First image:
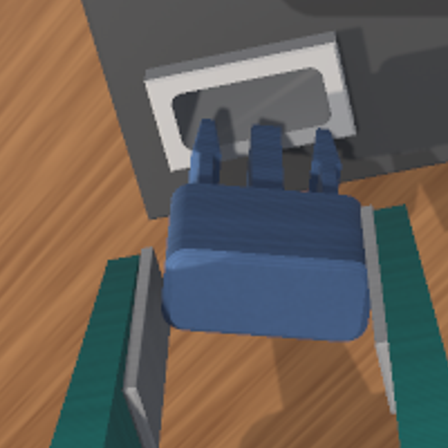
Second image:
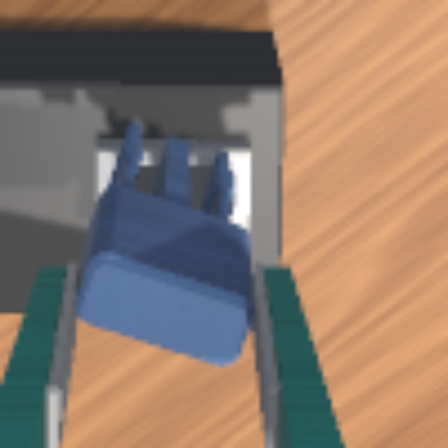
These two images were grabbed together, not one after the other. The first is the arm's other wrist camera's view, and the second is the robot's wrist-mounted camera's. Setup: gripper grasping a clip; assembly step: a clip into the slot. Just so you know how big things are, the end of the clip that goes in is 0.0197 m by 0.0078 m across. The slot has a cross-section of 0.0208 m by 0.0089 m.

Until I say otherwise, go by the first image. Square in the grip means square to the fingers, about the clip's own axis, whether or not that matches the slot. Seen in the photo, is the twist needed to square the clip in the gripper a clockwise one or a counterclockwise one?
It's a counterclockwise twist.

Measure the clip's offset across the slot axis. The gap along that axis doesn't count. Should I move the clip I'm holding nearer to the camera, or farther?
I should move it nearer.

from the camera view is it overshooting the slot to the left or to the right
to the right

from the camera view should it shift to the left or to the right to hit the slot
to the left

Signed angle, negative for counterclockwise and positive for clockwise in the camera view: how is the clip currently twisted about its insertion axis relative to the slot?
18°

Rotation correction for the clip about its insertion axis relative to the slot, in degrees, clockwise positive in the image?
-18

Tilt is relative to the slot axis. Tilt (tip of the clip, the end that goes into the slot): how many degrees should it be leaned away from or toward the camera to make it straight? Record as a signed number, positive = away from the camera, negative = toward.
-3°

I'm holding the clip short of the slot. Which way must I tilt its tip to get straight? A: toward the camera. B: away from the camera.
A

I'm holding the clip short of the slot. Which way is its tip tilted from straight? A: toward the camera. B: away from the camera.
B
